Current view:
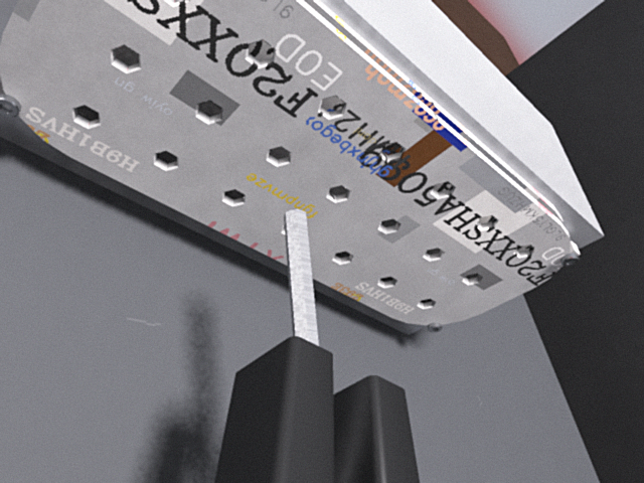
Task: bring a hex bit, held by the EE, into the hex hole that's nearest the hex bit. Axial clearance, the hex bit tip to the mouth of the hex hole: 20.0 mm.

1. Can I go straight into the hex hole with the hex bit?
Not yet. Swing the hex bit's tail end 5° to the left and 15° nearer to the camera, pivoting on its leading end. Shift the hex bit 3.3 mm to the left and 4.1 mm further from the camera. Then push it straight in.
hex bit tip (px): (294, 213)
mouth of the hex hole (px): (279, 156)
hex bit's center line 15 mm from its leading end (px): (301, 290)
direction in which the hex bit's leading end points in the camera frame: [-0.10, -0.90, 0.41]
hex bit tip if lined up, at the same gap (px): (276, 227)
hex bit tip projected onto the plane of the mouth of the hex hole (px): (295, 142)
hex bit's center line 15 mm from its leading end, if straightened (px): (293, 280)
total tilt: 15°
